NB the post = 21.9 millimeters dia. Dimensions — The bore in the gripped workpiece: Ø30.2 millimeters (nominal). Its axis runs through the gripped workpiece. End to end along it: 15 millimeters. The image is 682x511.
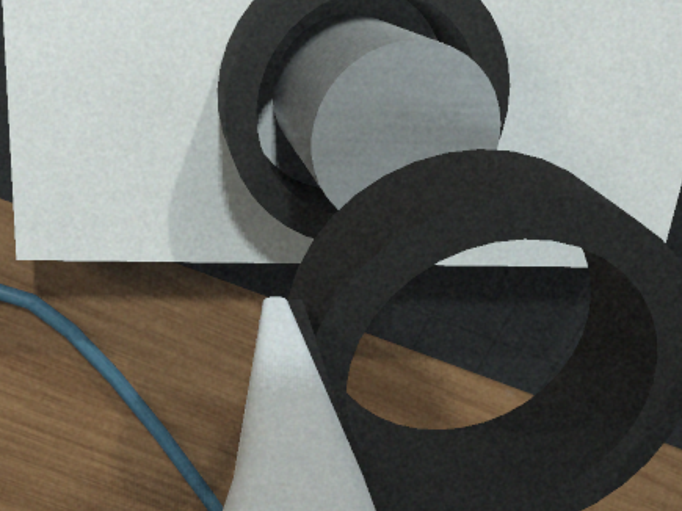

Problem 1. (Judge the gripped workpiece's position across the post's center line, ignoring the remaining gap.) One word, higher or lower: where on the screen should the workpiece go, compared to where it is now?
higher
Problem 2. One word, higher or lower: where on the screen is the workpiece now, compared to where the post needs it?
lower
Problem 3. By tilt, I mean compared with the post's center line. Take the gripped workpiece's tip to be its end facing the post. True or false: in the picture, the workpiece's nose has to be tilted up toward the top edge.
False
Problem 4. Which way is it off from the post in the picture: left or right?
Right
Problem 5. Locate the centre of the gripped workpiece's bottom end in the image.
(455, 317)
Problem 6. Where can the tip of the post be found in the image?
(405, 139)
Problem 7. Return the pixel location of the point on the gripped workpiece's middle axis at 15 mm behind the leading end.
(498, 381)
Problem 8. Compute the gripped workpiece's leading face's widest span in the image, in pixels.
356 px
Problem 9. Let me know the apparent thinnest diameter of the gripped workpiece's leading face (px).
295 px
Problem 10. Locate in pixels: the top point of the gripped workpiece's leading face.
(483, 148)
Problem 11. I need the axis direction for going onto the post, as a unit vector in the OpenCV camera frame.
[-0.02, -0.43, 0.90]
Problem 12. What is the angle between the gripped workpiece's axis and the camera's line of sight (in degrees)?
30.5 deg
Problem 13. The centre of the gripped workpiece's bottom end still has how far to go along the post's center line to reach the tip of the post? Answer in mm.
10.7 mm
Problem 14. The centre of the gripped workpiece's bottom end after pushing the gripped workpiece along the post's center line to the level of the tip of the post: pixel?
(428, 284)
